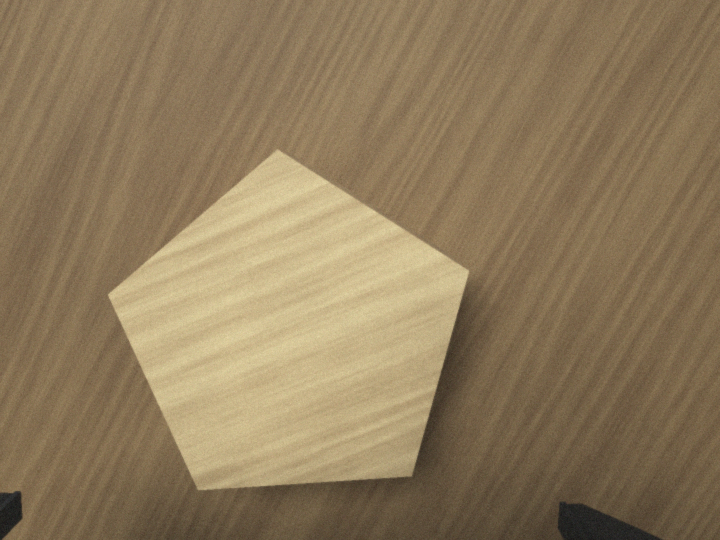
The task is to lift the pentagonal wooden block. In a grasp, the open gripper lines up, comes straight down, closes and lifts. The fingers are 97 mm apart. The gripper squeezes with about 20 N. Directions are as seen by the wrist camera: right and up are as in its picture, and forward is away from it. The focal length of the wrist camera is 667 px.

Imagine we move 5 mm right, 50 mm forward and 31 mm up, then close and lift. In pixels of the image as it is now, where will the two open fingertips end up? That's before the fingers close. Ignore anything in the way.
(139, 313) and (517, 322)

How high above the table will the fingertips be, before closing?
15 mm

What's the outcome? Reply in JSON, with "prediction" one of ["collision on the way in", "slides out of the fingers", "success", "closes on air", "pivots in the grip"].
{"prediction": "success"}

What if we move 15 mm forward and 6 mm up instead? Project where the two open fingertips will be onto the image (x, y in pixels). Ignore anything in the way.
(58, 449) and (536, 459)

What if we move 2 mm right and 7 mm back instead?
(13, 518) and (579, 528)
